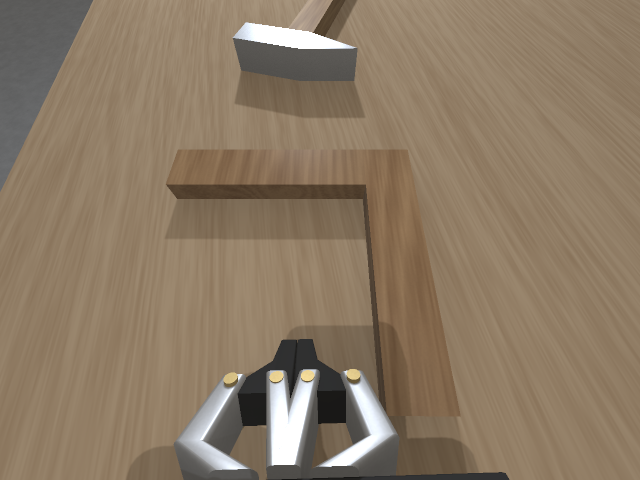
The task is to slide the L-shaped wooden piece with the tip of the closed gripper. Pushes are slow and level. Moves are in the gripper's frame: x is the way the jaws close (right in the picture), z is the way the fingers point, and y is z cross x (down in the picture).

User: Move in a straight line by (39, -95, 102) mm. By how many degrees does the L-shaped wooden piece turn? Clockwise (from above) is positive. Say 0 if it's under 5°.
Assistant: 0

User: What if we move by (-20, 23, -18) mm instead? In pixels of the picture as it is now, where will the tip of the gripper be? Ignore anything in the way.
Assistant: (245, 438)
